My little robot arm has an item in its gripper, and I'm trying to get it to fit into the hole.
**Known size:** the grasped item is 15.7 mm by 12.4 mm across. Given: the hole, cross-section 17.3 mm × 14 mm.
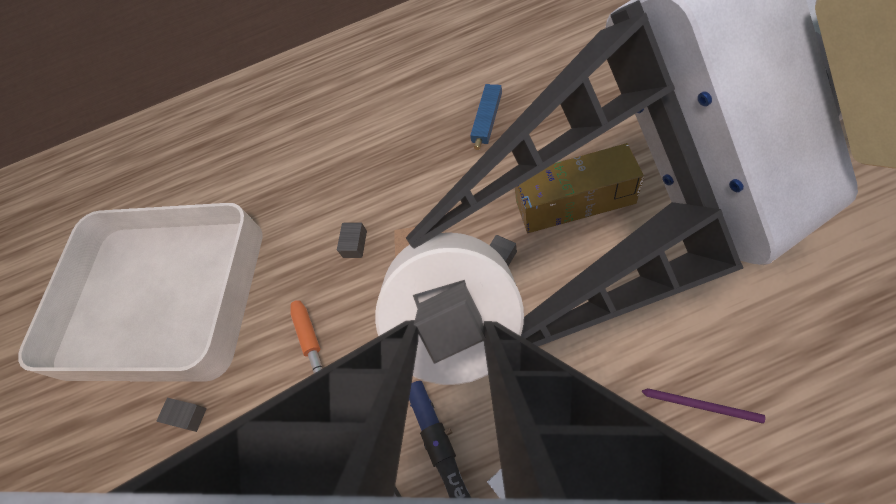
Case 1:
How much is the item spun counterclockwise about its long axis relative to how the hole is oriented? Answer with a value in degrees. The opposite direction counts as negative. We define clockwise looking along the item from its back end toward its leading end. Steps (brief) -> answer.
Across its leading end, its midline runs from [430, 318] to [470, 299]
Matched to the hole, that would run from [428, 315] to [471, 302]
So it's rolled about 9° counterclockwise
=> 9
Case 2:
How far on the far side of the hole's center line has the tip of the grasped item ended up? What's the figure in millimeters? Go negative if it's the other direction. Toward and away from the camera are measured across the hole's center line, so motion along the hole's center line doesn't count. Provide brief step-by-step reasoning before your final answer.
Leading end at [450, 309], hole at [445, 306]
Gap along the axis ≈ 3.1 mm
Pushed straight in, it lands at [450, 305]
Its miss has a component of 1.1 px closer to the camera
Scale that way ≈ 2.9 px/mm
Offset = 1.1 / 2.9 = 0.4 mm
=> -0.4
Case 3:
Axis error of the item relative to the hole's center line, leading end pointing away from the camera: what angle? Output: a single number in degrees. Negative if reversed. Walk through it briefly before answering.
Leading end at [450, 309]
20 mm back along its center line: [449, 328]
If it were straight, that would be at [451, 337]
The difference has a component of 8.9 px closer to the camera
At about 3.32 px/mm, that's 8.9 / 3.32 = 2.7 mm
Its back end leans asin(2.7 / 20) = 8° that way, so its leading end points farther from the camera
=> 8
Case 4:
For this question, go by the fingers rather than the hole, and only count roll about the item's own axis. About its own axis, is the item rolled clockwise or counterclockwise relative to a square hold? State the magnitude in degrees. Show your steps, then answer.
Across its leading end, its midline runs from [430, 318] to [470, 299]
Square in the fingers, that would run from [427, 309] to [472, 309]
So it's rolled about 27° counterclockwise
=> counterclockwise, 27 degrees
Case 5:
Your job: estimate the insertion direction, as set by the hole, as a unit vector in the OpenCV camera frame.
[-0.02, -0.28, 0.96]
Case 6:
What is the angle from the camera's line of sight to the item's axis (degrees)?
15 degrees
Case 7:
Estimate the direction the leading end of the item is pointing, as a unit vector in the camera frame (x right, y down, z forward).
[0.01, -0.15, 0.99]
